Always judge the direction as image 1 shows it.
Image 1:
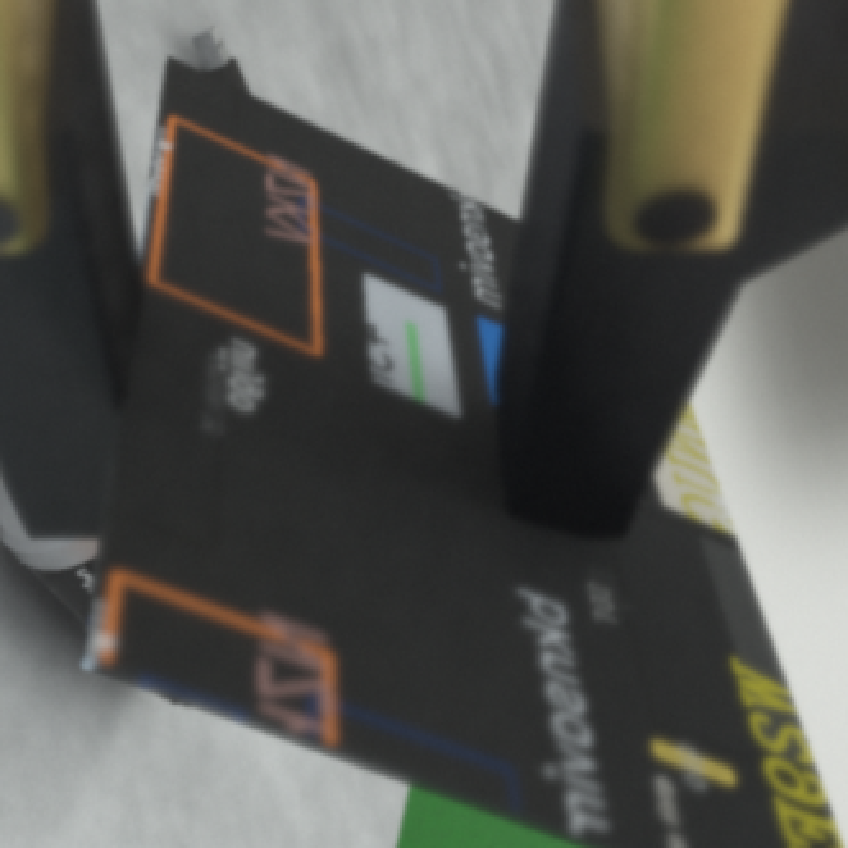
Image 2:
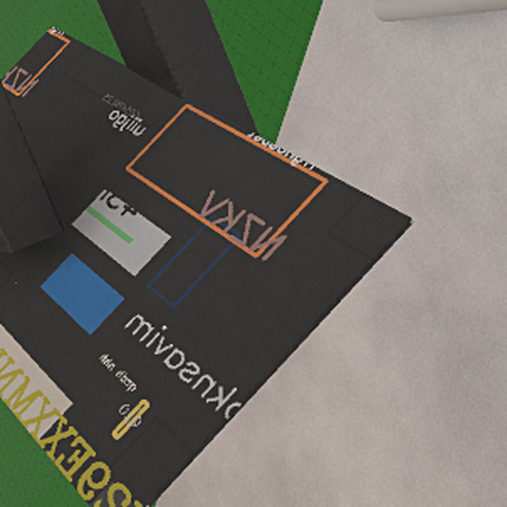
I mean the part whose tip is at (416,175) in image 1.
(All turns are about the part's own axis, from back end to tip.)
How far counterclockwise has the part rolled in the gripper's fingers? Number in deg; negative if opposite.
-27
